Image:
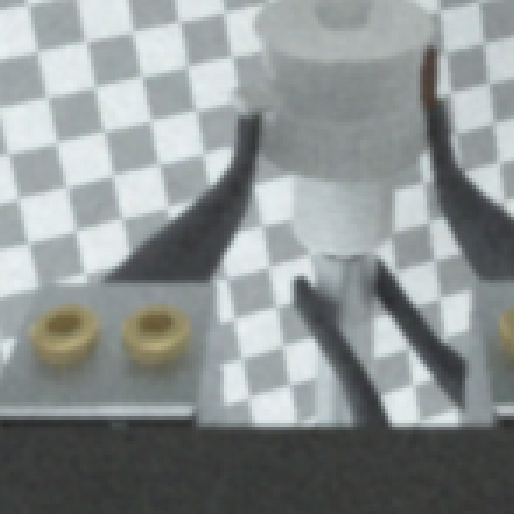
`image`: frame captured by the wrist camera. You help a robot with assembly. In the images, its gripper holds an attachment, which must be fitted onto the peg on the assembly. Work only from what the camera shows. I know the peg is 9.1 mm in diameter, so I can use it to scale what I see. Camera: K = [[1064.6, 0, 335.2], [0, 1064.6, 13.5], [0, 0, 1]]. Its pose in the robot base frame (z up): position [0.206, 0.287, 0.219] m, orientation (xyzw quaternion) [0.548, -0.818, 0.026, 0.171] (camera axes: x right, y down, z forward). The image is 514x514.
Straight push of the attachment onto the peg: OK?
Yes. It's lined up and straight, so push it straight on.

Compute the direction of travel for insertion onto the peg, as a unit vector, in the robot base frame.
[-0.93, 0.27, -0.24]

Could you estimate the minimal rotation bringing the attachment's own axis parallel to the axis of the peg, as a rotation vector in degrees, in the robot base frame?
[0, 0, 0]

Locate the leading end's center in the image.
(343, 226)

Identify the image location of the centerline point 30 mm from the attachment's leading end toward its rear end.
(343, 40)

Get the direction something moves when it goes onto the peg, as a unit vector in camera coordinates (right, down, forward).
[0.01, 0.92, 0.40]

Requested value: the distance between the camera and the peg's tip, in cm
16.0 cm

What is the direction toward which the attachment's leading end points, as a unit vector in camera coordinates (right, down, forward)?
[0.00, 0.92, 0.40]

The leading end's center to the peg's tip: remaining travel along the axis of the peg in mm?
3 mm

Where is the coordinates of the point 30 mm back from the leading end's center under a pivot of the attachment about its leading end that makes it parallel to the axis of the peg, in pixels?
(342, 40)

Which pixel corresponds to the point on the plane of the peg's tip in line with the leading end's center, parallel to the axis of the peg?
(343, 241)

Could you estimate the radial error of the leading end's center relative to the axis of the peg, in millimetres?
0 mm
